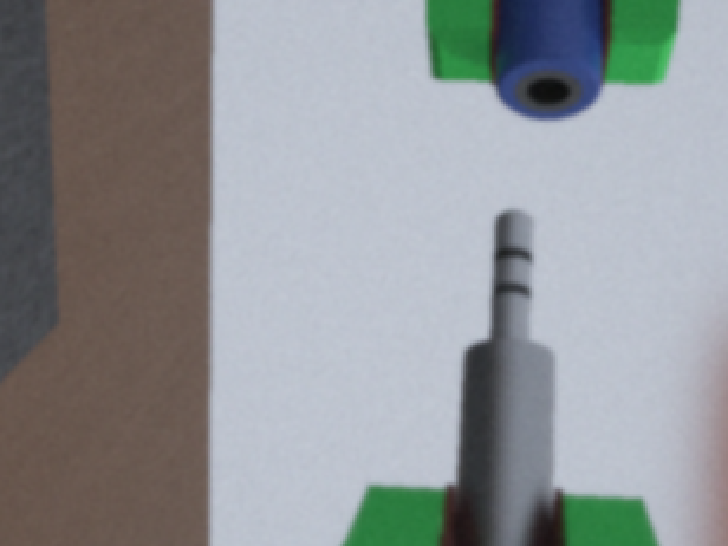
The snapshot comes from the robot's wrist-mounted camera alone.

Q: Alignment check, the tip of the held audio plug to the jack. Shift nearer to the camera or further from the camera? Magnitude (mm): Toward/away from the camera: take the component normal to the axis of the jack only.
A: Nearer, 0.1 mm

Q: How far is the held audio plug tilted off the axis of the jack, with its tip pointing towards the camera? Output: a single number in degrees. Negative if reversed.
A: 0
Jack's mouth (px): [548, 91]
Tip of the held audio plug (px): [514, 216]
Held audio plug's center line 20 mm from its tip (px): [506, 423]
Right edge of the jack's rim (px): [570, 91]
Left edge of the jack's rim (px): [526, 91]
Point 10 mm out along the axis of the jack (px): [546, 180]
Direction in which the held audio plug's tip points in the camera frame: [0.07, -0.90, 0.43]
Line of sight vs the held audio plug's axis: 59 degrees
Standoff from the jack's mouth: 13.8 mm
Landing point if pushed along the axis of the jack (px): [518, 92]
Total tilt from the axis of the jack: 0 degrees
